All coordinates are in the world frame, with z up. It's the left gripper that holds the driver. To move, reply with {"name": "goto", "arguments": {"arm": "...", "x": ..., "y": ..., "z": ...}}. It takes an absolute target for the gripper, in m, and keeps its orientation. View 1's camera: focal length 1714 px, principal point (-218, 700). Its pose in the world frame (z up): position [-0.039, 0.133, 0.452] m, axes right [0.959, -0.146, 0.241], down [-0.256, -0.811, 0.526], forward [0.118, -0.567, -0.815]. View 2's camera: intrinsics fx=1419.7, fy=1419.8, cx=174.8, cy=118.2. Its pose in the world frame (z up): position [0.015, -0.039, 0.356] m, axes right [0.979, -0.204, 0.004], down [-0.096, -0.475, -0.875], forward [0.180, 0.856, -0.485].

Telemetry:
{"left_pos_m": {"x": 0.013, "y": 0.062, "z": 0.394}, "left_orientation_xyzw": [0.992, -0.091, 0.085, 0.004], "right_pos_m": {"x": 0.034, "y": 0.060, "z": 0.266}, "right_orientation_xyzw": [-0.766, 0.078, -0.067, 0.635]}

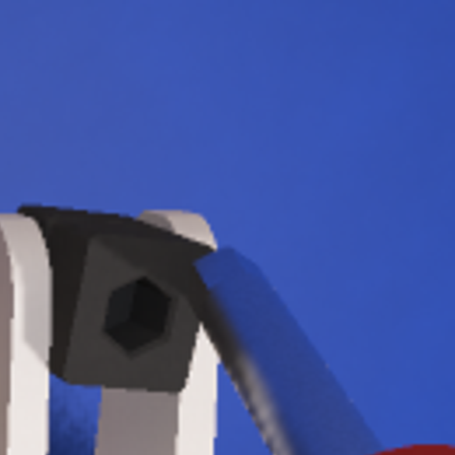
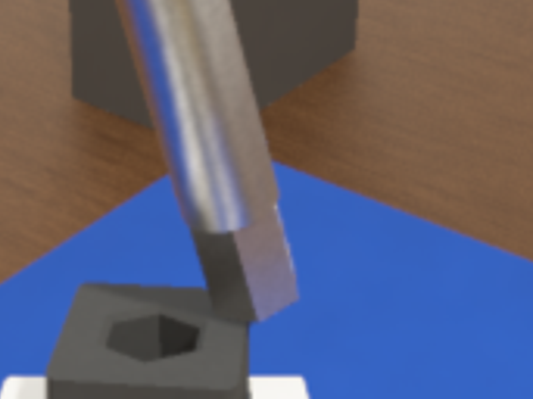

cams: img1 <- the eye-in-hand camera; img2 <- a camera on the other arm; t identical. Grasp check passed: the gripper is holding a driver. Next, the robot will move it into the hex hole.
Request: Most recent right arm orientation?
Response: [-0.766, 0.078, -0.067, 0.635]
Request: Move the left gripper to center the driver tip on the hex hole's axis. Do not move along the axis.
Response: {"name": "goto", "arguments": {"arm": "left", "x": 0.004, "y": 0.060, "z": 0.394}}
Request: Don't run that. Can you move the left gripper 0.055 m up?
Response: {"name": "goto", "arguments": {"arm": "left", "x": 0.013, "y": 0.062, "z": 0.449}}
